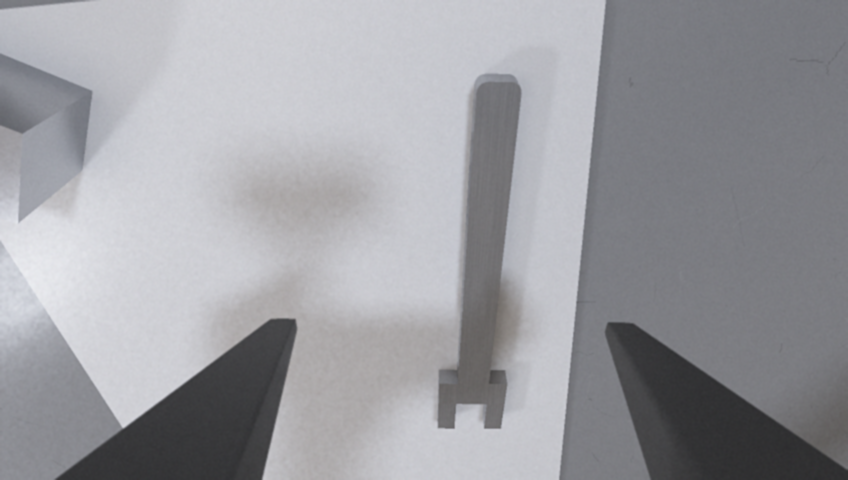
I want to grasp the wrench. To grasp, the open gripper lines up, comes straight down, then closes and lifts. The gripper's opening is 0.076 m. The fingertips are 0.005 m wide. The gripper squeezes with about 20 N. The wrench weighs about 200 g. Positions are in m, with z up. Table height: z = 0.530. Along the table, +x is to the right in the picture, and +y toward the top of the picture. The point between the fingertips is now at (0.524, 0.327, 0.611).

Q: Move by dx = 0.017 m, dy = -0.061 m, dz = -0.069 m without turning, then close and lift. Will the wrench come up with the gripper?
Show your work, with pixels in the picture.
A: Open fingertips: (391, 316) and (572, 319)
Their height above the table: 0.012 m
Way in: clear.
Between the pads: nothing. They close 0.003 m short of it.
Answer: No.

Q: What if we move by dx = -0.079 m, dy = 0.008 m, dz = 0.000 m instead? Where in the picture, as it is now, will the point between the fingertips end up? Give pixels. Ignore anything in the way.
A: (120, 301)

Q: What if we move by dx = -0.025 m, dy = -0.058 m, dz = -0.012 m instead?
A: (367, 431)
